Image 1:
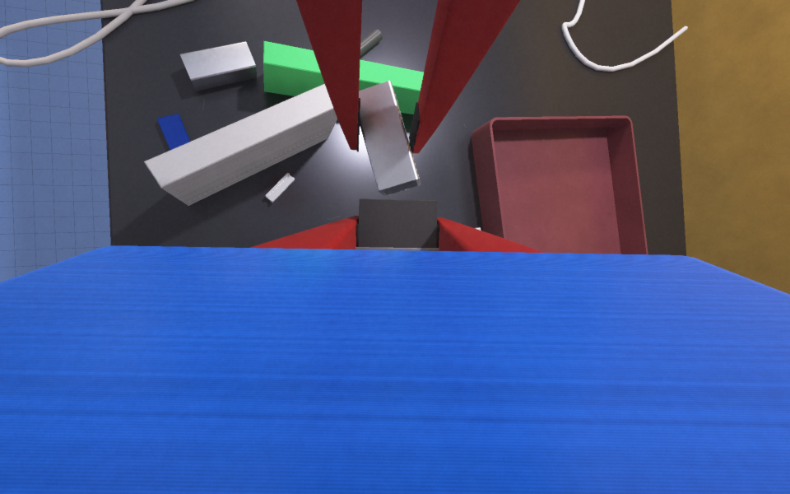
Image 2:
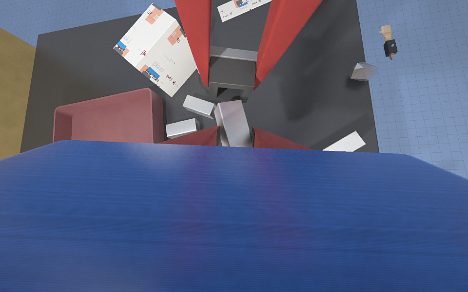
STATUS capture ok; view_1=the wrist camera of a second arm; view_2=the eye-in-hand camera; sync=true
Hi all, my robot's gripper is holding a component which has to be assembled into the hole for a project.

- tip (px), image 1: [400, 187]
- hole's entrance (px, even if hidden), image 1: [398, 205]
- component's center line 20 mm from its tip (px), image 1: [389, 149]
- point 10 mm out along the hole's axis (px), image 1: [398, 184]
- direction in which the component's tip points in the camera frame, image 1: [0.27, 0.96, -0.02]
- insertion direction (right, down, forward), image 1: [-0.02, 1.00, -0.03]
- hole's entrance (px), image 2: [229, 93]
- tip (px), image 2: [227, 106]
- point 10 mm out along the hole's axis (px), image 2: [229, 105]
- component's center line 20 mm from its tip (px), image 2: [233, 128]
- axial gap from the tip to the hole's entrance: 0.0091 m
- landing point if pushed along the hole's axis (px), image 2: [227, 95]
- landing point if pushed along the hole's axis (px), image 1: [400, 206]
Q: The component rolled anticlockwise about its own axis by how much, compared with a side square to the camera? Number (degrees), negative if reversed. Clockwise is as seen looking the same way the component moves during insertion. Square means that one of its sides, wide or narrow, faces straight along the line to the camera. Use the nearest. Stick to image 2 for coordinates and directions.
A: -18.2
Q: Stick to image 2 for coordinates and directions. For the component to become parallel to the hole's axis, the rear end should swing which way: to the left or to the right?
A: left
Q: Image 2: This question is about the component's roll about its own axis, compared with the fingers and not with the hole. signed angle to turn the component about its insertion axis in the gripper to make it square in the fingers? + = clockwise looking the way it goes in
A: -15.0°
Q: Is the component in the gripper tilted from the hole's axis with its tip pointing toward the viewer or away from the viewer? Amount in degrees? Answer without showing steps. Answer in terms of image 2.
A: toward, 0.9 degrees
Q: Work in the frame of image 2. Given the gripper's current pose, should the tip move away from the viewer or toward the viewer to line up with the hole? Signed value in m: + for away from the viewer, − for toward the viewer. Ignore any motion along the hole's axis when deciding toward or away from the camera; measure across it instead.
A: -0.0041
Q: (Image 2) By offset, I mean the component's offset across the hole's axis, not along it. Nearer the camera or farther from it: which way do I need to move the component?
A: Nearer the camera.
